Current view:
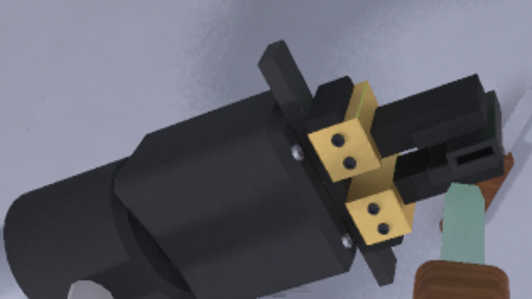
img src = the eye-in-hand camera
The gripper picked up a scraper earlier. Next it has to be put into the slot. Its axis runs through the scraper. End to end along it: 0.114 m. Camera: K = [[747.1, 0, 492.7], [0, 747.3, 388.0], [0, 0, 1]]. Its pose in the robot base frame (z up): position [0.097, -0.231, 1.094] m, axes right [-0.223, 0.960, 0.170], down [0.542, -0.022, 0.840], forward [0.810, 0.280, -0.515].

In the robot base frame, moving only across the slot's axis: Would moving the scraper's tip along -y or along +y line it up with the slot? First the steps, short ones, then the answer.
Move right ≈ 2.5 mm, along [-0.18, 0.97, 0.17]
Move farther from the camera ≈ 4.6 mm, along [0.96, 0.14, 0.23]
y: 2.5 × 0.97 + 4.6 × 0.14 = 3.1 mm
Answer: +y
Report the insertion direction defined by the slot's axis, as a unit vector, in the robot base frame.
[0.20, 0.20, -0.96]
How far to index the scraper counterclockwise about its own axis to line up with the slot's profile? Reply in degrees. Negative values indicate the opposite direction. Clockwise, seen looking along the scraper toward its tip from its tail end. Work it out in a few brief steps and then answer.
Across its tip, its midline runs from (452, 184) to (477, 187)
Matched to the slot, that would run from (452, 189) to (477, 181)
So it's rolled about 26° clockwise
Answer: 26
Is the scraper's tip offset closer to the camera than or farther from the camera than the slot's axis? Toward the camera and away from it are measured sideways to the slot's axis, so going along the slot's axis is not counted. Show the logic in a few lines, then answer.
Tip at (464, 185), slot at (474, 156)
Gap along the axis ≈ 25.6 mm
Pushed straight in, it lands at (466, 142)
Its miss has a component of 14.1 px closer to the camera
Scale that way ≈ 3.08 px/mm
Offset = 14.1 / 3.08 = 4.6 mm
Answer: Closer
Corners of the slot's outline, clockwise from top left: (455, 158), (491, 147), (493, 154), (457, 165)
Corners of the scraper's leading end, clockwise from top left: (452, 182), (478, 185), (477, 188), (451, 185)
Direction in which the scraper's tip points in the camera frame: [-0.01, -0.70, 0.71]
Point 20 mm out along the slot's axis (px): (473, 190)
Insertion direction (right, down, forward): [-0.01, -0.70, 0.71]
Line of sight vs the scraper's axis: 29 deg
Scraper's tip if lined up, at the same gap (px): (473, 200)
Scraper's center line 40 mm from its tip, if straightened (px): (462, 270)
